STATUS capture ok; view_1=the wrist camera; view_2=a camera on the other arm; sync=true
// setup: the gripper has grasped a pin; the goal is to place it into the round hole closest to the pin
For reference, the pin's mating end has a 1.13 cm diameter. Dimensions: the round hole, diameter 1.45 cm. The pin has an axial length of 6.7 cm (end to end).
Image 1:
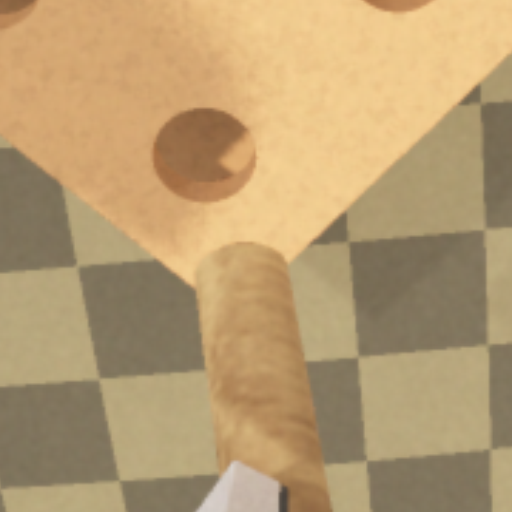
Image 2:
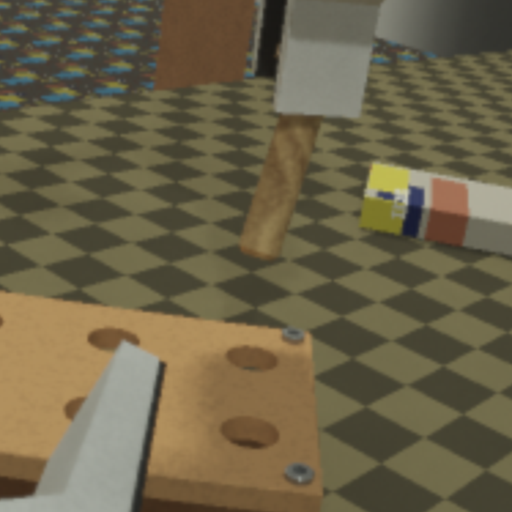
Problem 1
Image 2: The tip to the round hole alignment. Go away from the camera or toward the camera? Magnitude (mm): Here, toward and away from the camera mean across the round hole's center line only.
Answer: Toward, 4.8 mm
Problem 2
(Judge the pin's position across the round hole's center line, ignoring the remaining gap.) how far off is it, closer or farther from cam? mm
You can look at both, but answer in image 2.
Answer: farther, 4.8 mm
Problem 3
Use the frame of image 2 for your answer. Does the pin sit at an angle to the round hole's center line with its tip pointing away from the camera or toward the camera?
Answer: Toward
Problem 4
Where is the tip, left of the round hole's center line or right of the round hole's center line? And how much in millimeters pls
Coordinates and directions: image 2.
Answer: Left, 2.8 mm
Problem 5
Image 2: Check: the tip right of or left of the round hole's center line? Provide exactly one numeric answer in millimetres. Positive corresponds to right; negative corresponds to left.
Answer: -2.8
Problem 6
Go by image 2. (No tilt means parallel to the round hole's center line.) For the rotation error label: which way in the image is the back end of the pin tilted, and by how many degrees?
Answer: Right, 9°
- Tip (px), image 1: [239, 263]
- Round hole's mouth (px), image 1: [204, 156]
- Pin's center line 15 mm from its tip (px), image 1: [255, 363]
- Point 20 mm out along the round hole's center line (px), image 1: [198, 222]
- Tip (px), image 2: [257, 256]
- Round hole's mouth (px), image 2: [252, 358]
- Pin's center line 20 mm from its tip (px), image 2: [279, 185]
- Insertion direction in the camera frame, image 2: [-0.15, 0.93, 0.34]
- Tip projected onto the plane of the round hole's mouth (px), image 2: [243, 348]
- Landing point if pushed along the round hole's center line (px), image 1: [243, 165]
